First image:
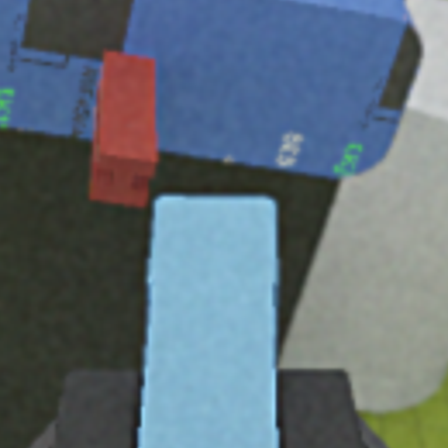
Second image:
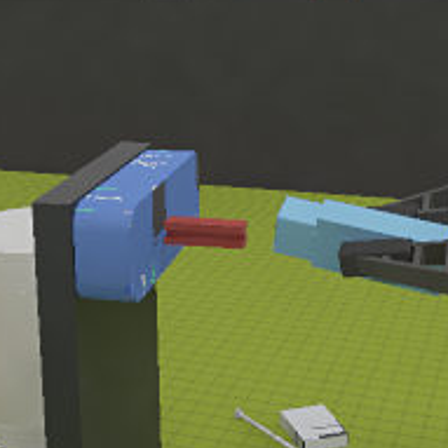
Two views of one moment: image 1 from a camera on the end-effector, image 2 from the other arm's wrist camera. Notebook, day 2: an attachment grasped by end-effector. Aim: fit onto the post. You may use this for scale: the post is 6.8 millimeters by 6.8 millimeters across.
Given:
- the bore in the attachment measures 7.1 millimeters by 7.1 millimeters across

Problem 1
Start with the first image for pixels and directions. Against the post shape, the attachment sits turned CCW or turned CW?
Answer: CCW
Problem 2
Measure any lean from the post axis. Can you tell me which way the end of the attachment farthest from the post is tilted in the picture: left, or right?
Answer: Left
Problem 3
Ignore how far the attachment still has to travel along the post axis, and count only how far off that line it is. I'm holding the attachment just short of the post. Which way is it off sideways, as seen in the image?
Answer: Right.
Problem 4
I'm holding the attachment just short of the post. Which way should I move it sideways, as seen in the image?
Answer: Left.
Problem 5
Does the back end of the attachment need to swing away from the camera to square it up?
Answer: No
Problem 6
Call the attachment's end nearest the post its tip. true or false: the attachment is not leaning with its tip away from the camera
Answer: true
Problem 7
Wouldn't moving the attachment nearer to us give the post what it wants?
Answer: Yes
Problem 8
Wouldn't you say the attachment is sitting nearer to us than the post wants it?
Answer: No
